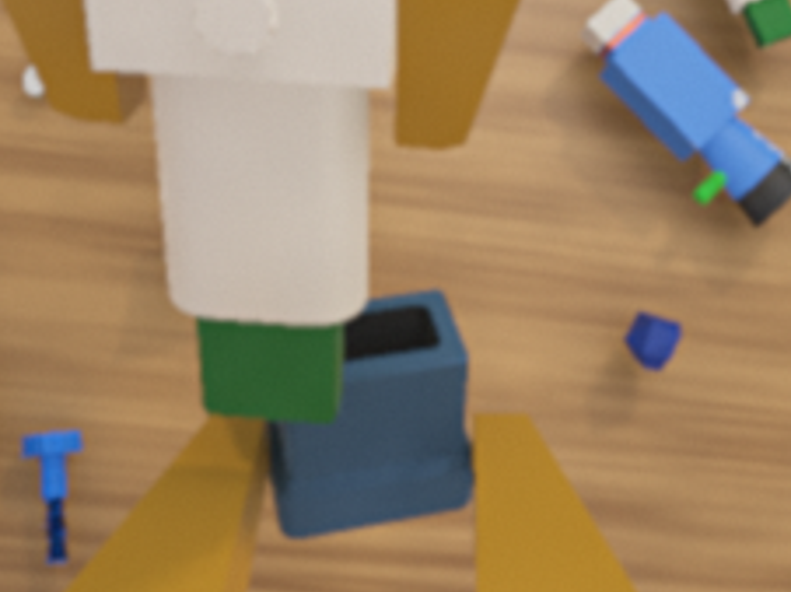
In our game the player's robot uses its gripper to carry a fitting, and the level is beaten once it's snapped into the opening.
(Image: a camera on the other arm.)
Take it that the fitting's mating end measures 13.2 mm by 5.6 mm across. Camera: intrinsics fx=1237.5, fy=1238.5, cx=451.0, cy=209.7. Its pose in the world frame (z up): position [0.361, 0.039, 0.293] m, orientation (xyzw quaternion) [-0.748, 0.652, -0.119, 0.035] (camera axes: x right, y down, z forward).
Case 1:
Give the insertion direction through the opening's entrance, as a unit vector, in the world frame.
[-0.64, -0.13, -0.76]
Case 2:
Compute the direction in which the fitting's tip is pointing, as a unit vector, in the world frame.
[-0.74, -0.14, -0.66]
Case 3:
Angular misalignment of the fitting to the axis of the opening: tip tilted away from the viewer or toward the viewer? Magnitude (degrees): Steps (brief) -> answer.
If it were straight, the fitting would be seen about 44° from end-on
It's seen about 52° from end-on
Its rear end leans 52 - 44 = 8° away from the viewer, so its tip points toward the viewer
Answer: Toward, 8°
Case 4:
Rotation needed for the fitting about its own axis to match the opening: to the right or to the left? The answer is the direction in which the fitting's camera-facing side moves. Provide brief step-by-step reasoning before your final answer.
Across its tip, its midline runs from (211, 398) to (336, 407)
Matched to the opening, that would run from (210, 411) to (336, 394)
So it's rolled about 20° to the left
Answer: Right
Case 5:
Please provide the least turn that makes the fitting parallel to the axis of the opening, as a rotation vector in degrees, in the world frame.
[1, -8, 1]
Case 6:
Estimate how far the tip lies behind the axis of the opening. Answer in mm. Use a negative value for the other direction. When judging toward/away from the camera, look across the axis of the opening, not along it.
-10.6
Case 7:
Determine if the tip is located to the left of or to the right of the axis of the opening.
Left
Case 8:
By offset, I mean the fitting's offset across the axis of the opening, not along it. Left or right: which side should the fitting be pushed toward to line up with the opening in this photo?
right
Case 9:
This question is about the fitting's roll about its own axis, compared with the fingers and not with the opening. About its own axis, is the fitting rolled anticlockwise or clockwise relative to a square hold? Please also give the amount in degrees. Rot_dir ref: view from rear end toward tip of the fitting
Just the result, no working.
Anticlockwise, 2°
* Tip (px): (274, 402)
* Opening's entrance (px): (368, 334)
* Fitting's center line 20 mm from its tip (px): (267, 228)
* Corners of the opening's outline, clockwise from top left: (293, 321), (427, 302), (444, 347), (304, 369)
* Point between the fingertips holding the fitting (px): (266, 122)
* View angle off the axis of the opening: 47°
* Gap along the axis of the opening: 1.1 mm
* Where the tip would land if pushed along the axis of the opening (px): (274, 410)
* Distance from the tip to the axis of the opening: 14.5 mm
